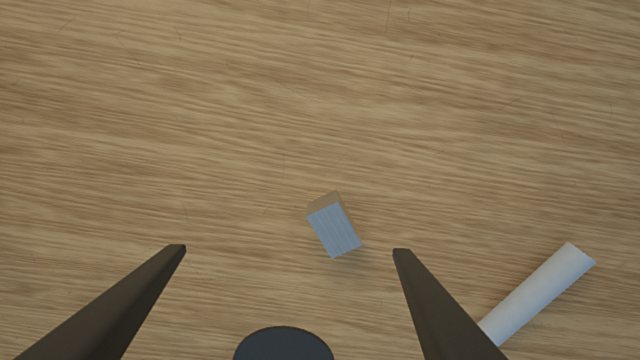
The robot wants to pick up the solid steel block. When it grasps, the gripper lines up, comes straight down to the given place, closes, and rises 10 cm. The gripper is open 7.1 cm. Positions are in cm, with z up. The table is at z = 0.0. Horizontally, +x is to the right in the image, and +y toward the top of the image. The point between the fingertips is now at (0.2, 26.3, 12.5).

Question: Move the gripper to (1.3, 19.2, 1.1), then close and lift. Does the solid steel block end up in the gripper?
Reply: No
